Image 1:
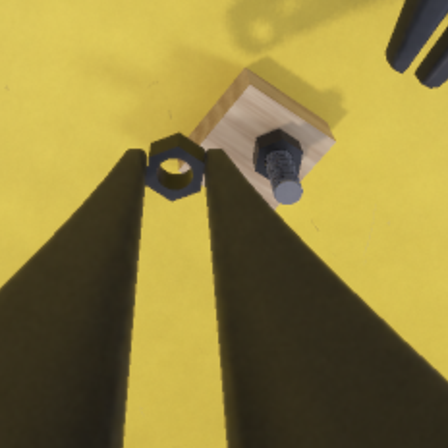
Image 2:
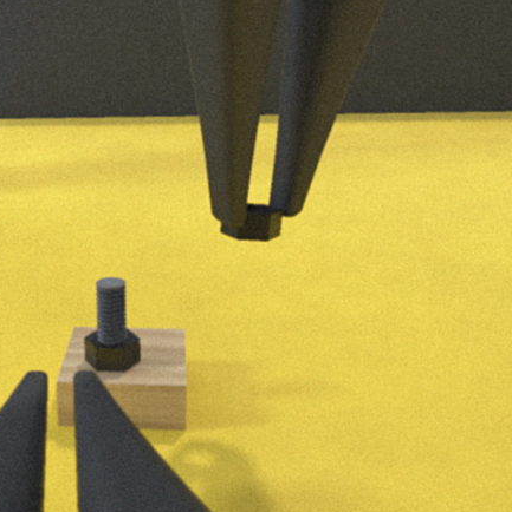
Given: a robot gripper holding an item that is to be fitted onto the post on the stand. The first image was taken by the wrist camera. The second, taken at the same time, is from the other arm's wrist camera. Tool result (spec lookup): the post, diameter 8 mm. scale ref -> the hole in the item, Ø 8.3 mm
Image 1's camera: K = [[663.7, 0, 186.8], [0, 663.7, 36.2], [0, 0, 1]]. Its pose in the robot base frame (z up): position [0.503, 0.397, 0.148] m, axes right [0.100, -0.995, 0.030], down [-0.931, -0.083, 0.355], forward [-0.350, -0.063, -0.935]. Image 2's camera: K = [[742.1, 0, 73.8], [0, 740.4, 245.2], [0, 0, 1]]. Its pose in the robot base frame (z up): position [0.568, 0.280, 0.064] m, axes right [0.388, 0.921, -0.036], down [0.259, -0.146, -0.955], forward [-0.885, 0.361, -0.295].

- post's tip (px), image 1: (288,193)
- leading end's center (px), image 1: (176,158)
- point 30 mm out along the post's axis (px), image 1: (311,270)
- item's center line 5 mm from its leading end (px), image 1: (175,170)
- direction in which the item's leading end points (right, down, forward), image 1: [0.04, -0.36, 0.93]
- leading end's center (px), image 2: (249,234)
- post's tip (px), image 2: (110,281)
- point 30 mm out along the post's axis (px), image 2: (108,166)
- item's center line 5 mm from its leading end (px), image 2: (251,215)
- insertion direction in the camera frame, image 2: [0.04, 0.95, 0.29]
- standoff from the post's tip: 11.8 mm
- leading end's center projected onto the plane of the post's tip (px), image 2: (248,279)
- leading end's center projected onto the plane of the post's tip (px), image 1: (175,134)

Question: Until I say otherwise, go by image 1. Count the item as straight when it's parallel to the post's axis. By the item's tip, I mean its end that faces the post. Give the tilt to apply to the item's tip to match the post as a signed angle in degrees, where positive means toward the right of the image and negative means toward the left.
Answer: -4°

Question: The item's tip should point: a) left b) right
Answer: a

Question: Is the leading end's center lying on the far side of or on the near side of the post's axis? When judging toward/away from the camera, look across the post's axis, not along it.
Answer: near side

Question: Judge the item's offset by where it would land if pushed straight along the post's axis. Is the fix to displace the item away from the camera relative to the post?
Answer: Yes

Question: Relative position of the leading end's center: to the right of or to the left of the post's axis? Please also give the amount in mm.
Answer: left, 26.1 mm

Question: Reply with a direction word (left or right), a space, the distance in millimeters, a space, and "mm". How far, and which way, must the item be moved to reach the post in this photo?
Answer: right 26.1 mm

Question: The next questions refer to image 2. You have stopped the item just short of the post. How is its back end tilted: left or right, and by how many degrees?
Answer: Right, 3°

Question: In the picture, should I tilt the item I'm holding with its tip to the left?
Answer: No

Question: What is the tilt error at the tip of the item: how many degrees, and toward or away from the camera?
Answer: 2° toward the camera

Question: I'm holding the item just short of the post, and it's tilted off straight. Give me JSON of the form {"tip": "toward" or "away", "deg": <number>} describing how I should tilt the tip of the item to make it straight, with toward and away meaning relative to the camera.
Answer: {"tip": "away", "deg": 2}
